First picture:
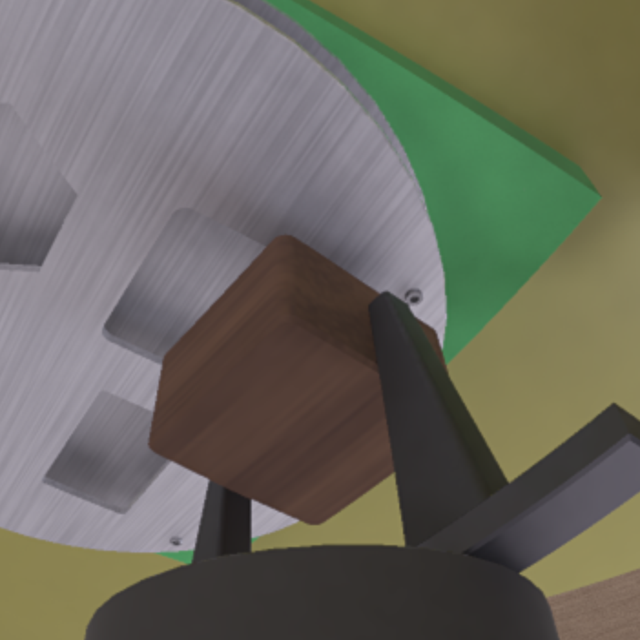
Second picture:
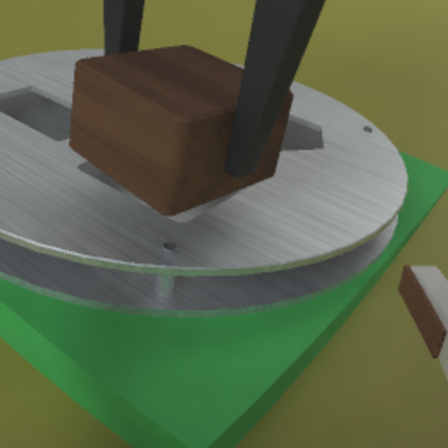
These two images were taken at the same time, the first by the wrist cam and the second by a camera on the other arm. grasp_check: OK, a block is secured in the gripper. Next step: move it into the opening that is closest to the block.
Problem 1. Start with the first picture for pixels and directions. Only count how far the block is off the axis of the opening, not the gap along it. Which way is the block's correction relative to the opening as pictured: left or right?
Left
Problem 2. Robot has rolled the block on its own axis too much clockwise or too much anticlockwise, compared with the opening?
clockwise
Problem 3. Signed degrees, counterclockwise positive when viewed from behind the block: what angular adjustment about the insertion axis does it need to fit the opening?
+7
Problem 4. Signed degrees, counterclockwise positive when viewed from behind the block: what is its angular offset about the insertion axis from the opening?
-7
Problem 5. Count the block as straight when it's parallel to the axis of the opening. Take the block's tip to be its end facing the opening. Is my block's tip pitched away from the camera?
Yes.
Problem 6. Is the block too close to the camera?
Yes.
